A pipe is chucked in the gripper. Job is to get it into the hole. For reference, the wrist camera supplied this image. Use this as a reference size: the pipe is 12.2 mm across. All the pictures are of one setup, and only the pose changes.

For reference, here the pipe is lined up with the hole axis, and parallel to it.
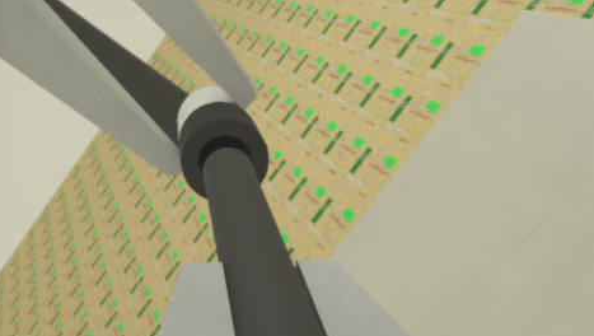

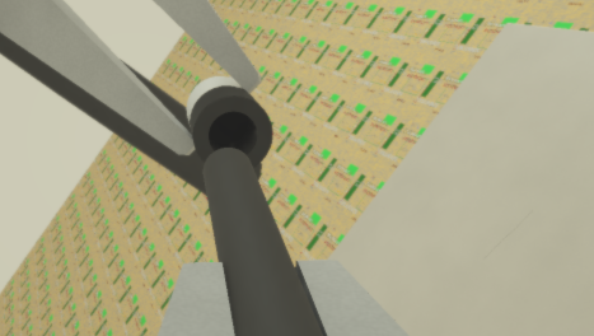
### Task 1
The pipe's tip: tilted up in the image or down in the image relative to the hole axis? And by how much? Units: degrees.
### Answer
3° up
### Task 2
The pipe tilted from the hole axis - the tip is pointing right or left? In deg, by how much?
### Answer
1° right
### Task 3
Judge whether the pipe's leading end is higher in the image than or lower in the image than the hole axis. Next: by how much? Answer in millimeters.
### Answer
3 mm lower
